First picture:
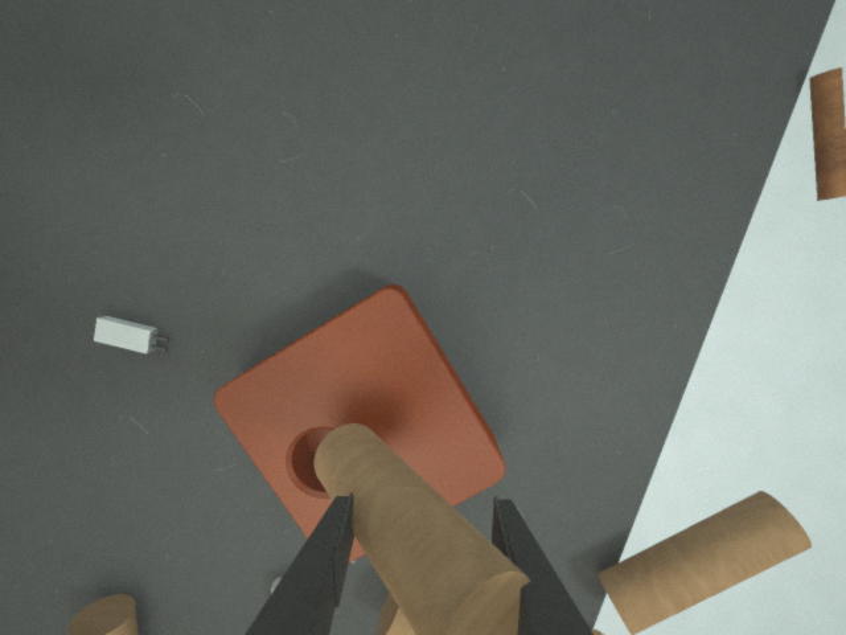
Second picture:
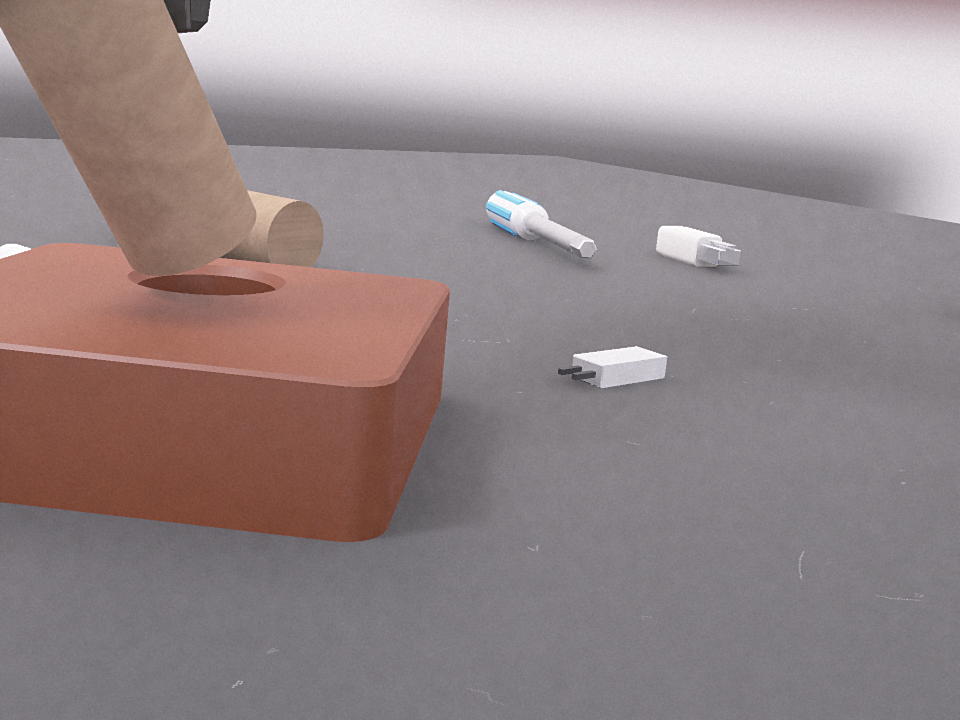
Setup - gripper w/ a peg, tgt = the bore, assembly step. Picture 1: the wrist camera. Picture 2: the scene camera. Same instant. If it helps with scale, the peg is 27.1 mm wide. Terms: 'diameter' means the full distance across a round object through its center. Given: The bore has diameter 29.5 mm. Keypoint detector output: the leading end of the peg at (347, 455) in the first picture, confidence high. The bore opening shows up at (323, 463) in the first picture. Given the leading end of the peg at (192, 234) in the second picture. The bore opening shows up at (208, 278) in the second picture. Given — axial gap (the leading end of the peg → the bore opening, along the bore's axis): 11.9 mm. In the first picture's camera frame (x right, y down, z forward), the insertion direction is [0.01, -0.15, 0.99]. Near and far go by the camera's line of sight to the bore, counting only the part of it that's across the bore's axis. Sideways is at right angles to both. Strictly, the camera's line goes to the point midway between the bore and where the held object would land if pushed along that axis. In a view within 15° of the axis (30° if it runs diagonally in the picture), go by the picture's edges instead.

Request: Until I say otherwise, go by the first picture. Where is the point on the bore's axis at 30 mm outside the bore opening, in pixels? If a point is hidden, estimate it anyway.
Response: (303, 504)
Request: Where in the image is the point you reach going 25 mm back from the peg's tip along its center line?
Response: (373, 486)
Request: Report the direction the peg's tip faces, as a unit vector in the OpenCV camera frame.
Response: [-0.51, -0.15, 0.85]
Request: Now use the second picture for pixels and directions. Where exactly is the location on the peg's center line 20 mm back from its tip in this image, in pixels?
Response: (149, 148)
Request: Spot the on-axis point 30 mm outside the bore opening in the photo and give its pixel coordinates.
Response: (212, 138)
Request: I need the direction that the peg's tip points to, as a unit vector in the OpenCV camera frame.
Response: [0.24, 0.75, 0.62]
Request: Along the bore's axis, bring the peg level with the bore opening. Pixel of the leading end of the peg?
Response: (191, 293)
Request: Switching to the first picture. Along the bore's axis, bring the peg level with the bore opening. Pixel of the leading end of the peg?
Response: (352, 442)
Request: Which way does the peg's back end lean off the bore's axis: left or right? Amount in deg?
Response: 29° right
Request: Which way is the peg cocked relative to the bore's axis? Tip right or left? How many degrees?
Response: 29° left
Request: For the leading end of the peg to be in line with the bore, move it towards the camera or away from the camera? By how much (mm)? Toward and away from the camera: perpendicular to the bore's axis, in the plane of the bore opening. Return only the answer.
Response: 14 mm away
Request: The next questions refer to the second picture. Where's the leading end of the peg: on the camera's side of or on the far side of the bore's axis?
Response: Camera's side
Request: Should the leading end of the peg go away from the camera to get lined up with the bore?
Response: Yes
